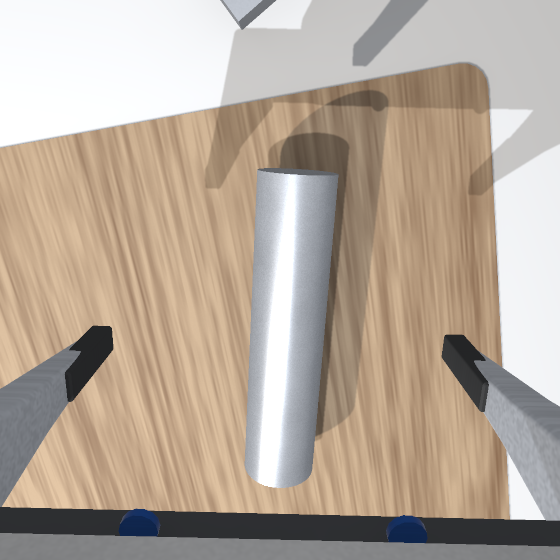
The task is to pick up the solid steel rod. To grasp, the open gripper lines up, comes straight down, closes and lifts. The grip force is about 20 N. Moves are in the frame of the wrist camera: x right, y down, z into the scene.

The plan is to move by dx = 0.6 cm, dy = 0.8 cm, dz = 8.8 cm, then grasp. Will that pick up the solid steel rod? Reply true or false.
true

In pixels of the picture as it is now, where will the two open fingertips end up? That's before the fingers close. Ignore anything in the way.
(188, 333) and (395, 338)

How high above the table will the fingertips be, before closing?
0.9 cm

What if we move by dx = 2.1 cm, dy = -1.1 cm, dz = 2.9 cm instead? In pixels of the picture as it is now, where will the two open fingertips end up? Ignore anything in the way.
(200, 297) and (475, 304)

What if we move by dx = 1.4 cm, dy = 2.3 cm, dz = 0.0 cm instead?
(158, 415) and (487, 423)

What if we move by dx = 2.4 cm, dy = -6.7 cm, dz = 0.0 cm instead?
(194, 115) and (523, 123)

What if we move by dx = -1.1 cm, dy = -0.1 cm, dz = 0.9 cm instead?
(87, 330) and (397, 338)

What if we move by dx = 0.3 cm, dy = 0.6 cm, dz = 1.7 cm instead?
(140, 350) and (435, 357)

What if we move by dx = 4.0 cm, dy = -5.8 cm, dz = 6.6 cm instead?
(256, 185) and (483, 191)

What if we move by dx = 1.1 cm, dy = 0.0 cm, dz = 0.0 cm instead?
(151, 338) and (480, 346)
